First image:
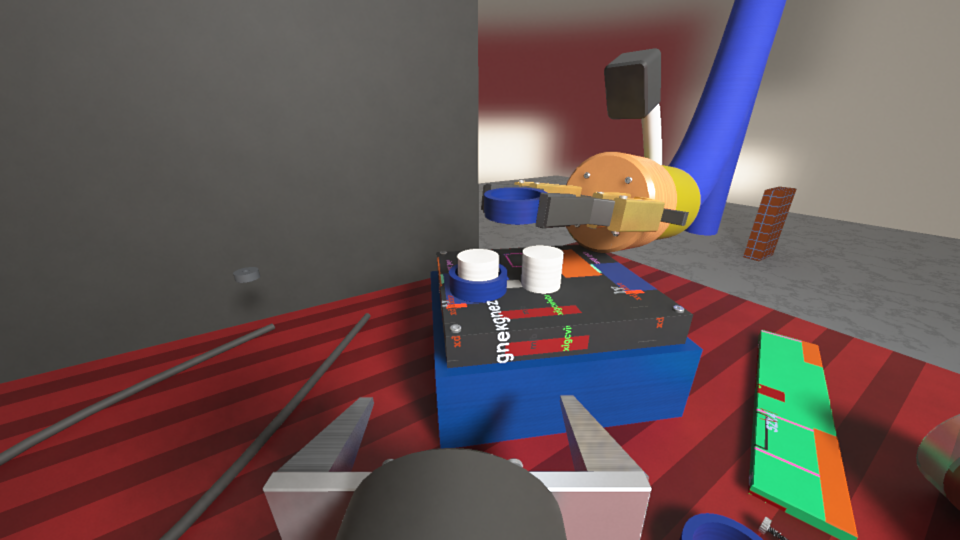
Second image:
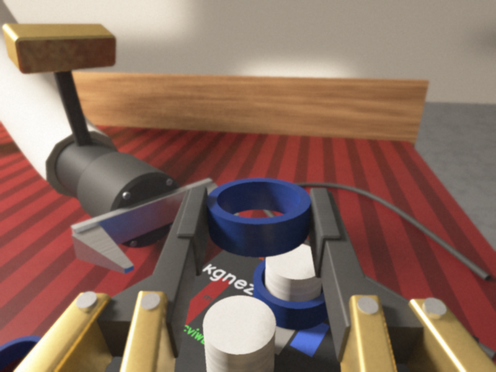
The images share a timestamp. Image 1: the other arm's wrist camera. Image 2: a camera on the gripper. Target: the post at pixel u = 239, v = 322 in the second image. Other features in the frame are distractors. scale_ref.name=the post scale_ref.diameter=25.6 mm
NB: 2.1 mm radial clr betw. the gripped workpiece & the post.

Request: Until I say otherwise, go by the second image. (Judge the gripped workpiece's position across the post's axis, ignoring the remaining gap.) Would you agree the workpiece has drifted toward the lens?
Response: No
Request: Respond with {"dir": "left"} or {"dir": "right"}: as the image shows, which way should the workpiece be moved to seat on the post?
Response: {"dir": "left"}
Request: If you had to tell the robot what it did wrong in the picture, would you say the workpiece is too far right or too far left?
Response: I'd say it's too far right.
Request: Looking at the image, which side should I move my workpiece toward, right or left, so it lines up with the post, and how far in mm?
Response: Left, 7 mm
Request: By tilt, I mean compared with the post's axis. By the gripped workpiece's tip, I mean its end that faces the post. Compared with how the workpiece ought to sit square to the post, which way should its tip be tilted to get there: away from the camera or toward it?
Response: Away from the camera
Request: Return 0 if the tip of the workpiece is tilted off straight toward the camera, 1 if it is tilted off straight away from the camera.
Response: 0
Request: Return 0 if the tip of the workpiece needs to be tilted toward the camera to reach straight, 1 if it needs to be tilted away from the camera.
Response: 1
